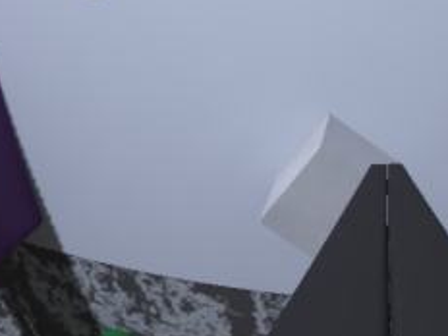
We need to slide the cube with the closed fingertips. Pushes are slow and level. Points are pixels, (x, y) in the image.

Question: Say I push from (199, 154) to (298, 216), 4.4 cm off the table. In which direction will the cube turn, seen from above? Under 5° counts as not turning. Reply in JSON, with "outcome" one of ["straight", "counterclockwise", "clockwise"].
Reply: {"outcome": "counterclockwise"}
